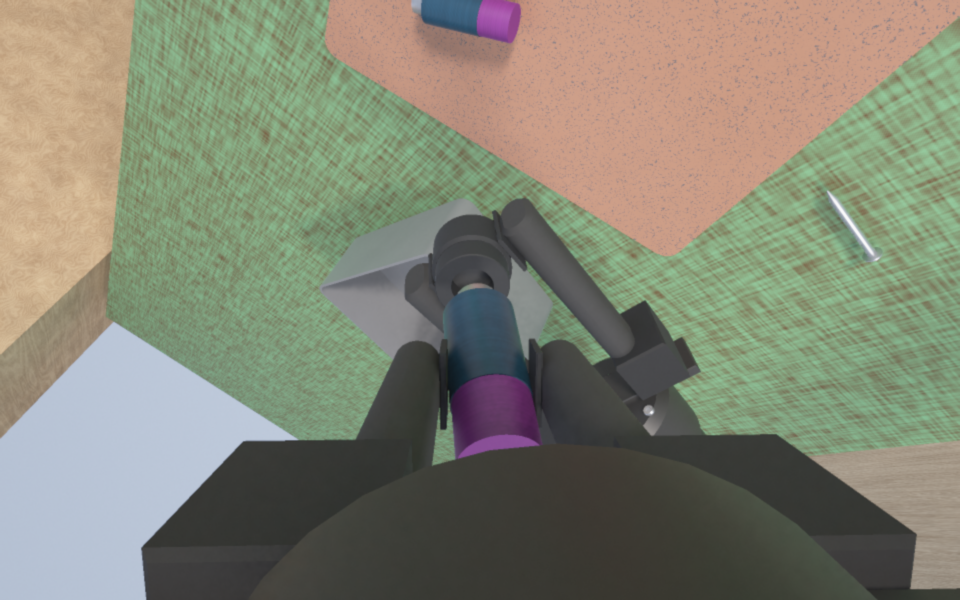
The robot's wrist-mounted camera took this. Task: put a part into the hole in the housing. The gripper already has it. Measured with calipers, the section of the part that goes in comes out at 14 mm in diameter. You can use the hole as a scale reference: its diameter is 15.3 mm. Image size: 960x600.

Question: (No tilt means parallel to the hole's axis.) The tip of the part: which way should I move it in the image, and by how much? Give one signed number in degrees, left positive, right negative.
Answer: -4°
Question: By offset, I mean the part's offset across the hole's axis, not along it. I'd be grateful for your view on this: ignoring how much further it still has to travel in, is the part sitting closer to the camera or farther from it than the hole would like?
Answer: closer
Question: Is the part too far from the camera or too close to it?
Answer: Too close to the camera, by 4.4 mm.
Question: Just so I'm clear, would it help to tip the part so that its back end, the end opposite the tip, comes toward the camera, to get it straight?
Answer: Yes
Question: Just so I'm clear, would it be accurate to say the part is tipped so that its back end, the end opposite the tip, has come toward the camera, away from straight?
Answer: No
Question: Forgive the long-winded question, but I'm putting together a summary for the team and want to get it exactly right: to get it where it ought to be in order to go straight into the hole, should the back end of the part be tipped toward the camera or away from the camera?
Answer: Toward
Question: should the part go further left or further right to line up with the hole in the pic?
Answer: further left
